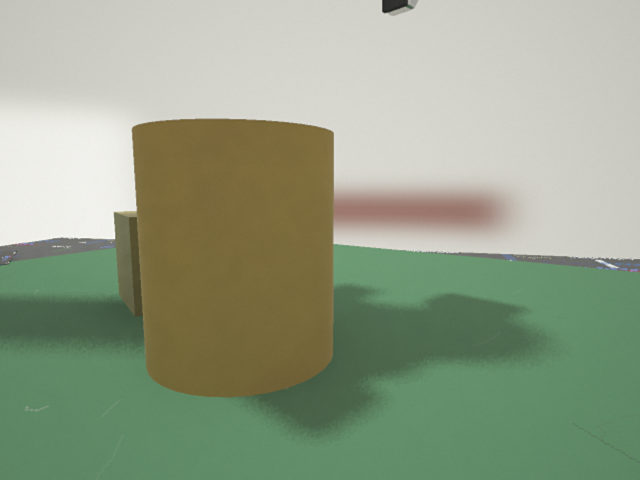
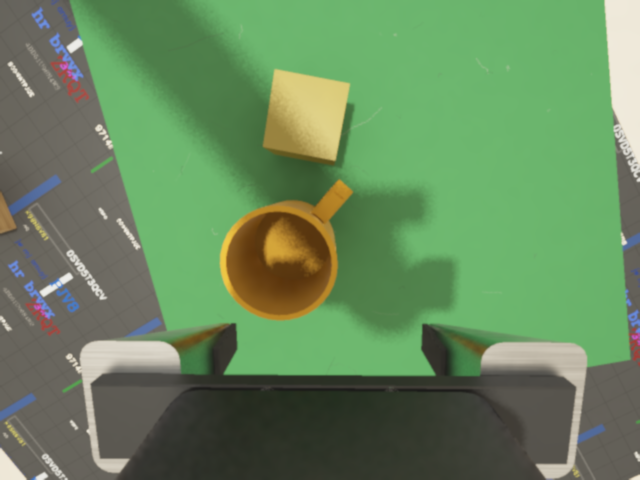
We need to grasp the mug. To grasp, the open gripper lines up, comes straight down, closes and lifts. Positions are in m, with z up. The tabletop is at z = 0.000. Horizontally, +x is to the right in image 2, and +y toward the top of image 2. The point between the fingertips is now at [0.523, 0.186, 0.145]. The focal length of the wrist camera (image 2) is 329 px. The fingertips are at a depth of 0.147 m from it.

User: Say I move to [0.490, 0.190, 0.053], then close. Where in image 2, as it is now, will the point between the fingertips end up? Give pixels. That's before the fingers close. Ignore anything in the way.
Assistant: [283, 273]

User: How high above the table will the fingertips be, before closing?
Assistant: 0.053 m

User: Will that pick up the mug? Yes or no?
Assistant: Yes
